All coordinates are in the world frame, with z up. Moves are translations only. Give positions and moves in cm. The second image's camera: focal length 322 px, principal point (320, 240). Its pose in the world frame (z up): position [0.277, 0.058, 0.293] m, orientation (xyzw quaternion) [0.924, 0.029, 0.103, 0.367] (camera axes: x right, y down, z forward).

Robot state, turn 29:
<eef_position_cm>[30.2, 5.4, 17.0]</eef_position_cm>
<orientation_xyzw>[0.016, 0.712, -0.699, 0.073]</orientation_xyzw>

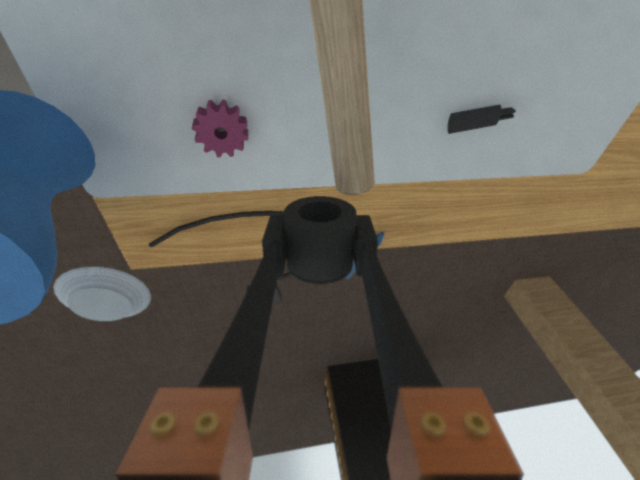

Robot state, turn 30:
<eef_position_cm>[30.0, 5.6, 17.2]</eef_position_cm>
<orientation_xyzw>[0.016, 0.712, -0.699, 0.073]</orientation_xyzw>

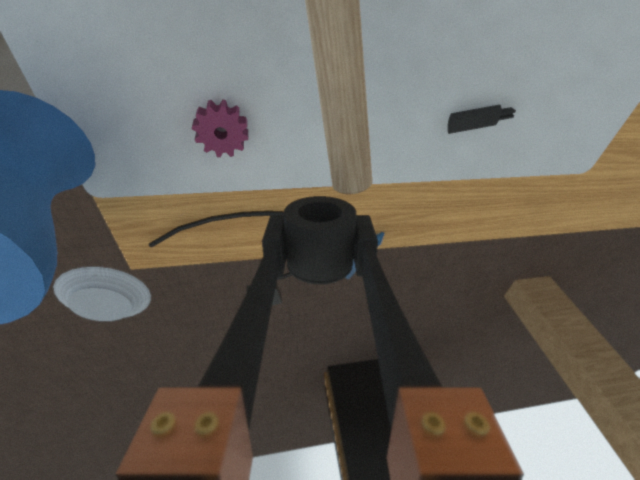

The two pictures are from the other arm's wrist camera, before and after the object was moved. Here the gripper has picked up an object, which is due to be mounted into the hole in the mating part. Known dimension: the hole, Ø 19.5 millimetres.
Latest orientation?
[0.016, 0.712, -0.699, 0.073]
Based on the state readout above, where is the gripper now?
[30.0, 5.6, 17.2]
